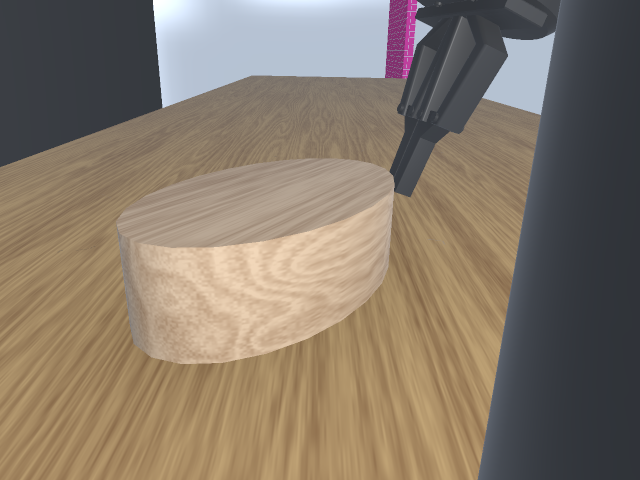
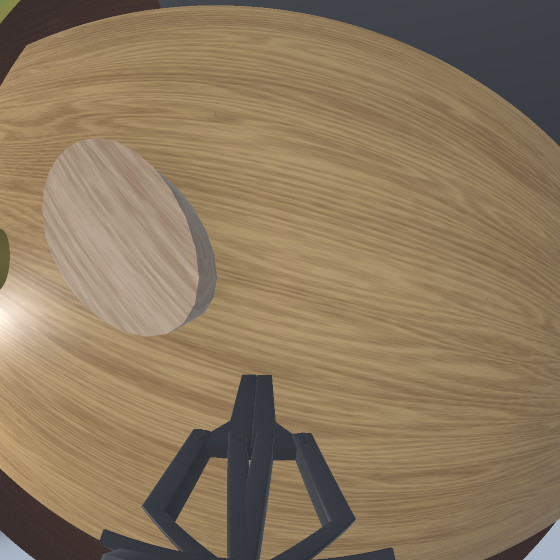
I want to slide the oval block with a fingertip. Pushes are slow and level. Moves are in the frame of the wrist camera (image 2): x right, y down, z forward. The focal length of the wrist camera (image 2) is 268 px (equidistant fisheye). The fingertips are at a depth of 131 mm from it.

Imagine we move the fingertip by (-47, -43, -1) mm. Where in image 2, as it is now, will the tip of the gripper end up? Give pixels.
(165, 297)

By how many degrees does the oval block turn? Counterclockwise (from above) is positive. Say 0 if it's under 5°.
0
